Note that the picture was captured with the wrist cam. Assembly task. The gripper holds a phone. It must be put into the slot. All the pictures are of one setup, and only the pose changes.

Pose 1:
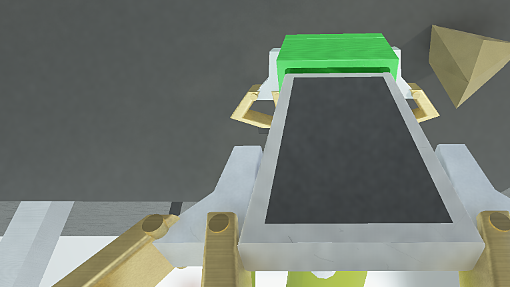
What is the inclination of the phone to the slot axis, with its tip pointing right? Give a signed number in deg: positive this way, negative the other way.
0

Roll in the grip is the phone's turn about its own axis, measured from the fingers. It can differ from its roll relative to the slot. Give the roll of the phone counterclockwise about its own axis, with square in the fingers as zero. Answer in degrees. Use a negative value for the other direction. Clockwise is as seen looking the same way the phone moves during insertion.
0

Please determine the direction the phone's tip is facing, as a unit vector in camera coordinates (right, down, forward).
[0.01, -0.55, 0.84]

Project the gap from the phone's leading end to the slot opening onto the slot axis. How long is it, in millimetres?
6.3 mm

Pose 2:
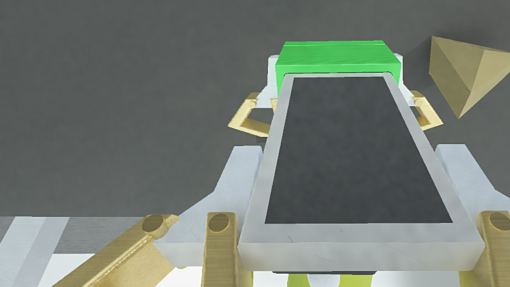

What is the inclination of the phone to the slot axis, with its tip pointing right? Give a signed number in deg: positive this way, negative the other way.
1

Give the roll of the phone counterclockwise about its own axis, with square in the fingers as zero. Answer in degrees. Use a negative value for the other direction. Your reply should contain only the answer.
0

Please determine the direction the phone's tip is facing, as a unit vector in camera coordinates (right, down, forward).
[0.01, -0.55, 0.84]

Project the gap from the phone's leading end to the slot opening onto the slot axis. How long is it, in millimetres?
0.5 mm

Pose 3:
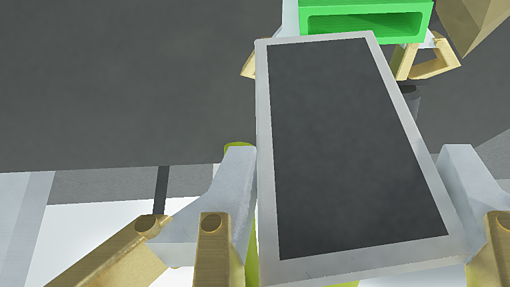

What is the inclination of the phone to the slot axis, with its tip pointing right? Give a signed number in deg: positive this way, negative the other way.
-1

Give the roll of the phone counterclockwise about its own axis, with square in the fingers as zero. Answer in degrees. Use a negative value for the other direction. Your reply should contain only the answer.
-1

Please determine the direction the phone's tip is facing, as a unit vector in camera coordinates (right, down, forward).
[-0.15, -0.78, 0.61]

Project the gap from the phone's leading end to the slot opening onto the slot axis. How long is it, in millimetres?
10.2 mm

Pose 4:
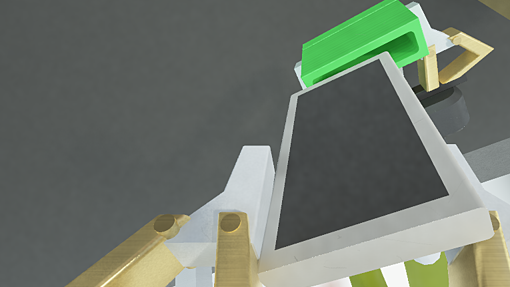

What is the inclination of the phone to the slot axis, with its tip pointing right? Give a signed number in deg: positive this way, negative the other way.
1

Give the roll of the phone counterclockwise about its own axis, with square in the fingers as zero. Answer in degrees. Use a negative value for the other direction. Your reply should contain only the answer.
26

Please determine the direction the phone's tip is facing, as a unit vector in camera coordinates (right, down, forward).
[0.01, -0.55, 0.84]

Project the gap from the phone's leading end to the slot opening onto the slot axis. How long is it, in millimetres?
4.0 mm

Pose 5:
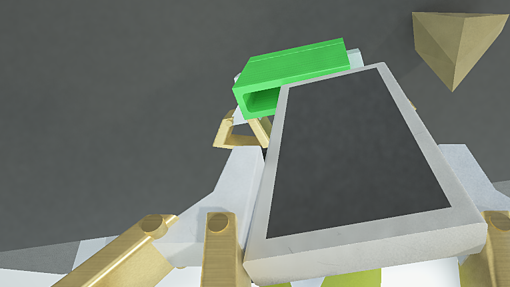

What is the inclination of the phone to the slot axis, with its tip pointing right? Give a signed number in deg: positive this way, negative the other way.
-1

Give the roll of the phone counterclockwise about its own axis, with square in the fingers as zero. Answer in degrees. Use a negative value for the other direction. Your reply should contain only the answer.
12

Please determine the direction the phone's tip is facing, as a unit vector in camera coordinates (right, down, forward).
[-0.02, -0.54, 0.84]

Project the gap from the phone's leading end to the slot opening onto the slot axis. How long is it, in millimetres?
2.7 mm

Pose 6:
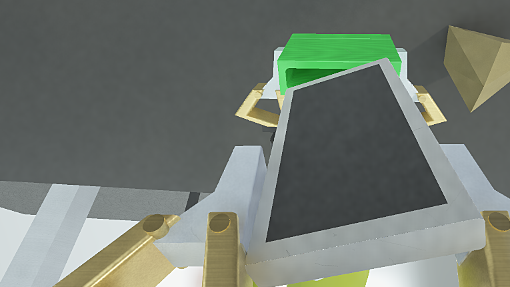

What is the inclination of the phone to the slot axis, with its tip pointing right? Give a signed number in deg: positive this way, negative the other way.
-4

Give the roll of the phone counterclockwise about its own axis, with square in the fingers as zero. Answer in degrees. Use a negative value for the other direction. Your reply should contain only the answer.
18

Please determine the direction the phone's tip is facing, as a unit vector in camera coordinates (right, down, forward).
[0.01, -0.55, 0.84]

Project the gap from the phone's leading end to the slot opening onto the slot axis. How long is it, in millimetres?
4.2 mm

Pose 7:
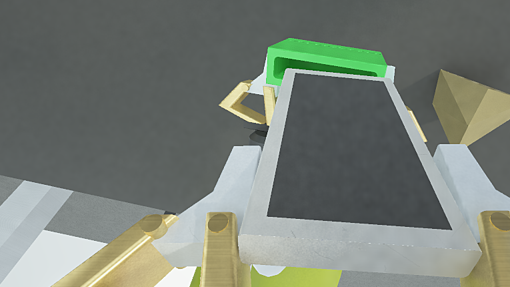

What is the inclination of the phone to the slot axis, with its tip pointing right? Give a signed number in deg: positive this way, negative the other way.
-7

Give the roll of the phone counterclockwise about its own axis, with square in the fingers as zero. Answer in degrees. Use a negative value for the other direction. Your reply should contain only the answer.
-7

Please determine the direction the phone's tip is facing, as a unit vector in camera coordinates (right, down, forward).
[0.01, -0.55, 0.84]

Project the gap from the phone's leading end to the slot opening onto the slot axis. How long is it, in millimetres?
Can't tell exactly from nearly end-on: probably 0 to 13 mm. A look from the side would help.

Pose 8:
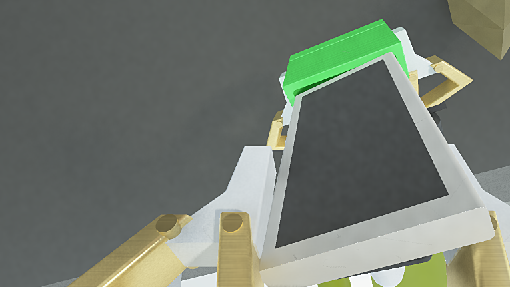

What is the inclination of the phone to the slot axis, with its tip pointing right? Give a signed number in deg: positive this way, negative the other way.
1

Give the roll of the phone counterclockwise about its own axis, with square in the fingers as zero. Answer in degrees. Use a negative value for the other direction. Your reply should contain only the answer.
26

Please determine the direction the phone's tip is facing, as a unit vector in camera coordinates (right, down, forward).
[0.03, -0.54, 0.84]

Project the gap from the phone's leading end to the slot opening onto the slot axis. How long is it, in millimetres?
1.3 mm
